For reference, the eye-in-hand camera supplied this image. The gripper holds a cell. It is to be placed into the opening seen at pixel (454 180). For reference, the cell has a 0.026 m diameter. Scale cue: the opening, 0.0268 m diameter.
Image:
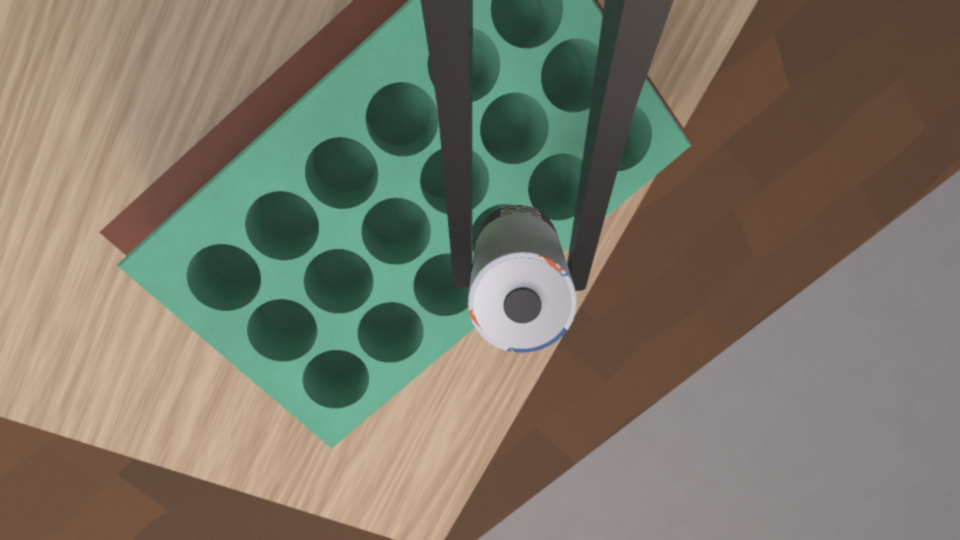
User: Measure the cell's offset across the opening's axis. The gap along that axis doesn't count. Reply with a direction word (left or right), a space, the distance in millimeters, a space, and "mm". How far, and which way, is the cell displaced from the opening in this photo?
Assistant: right 12.5 mm
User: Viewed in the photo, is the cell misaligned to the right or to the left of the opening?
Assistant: Right
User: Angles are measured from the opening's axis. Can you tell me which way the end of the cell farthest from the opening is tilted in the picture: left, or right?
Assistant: Left
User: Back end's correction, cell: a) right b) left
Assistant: a
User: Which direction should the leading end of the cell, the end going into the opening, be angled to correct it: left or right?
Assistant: left
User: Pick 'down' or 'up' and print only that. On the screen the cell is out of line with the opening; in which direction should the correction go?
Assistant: up
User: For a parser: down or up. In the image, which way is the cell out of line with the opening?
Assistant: down
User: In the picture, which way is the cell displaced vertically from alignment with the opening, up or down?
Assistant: Down
